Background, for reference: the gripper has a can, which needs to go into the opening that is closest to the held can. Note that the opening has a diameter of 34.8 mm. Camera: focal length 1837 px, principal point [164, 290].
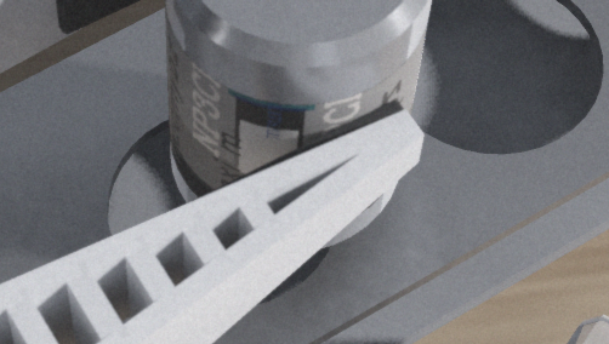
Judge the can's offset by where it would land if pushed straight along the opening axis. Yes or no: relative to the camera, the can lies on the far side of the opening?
Yes
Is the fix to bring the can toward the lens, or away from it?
Toward the lens, 3.1 mm.
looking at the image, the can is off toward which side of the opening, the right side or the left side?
the right side
